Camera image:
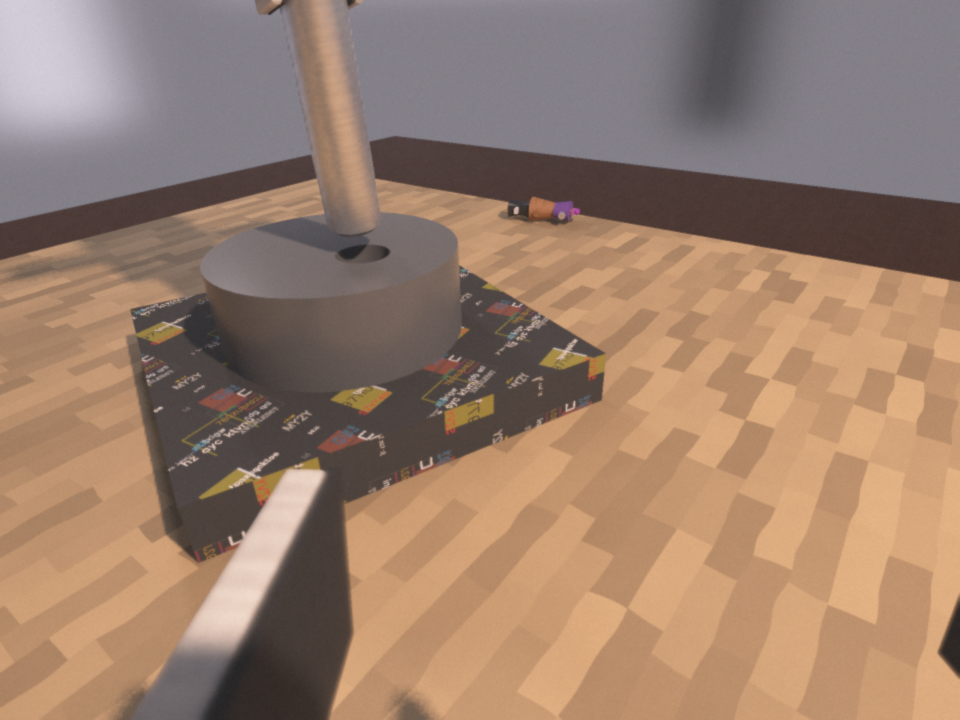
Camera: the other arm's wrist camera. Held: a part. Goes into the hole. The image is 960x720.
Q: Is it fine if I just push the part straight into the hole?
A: Not yet. Swing the part's back end 3° to the right and 7° away from the viewer, pivoting on its bottom. Move the part 1.5 mm to the right and 7.0 mm toward the viewer. Then slide it straight in.
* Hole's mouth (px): (362, 253)
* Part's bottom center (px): (355, 227)
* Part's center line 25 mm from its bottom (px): (343, 164)
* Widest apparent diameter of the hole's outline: 55 px
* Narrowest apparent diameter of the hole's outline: 18 px
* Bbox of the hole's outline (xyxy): [335, 244, 390, 263]
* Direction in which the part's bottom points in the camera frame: [0.05, 0.79, 0.61]
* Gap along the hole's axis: 8.8 mm
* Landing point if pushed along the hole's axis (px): (358, 248)
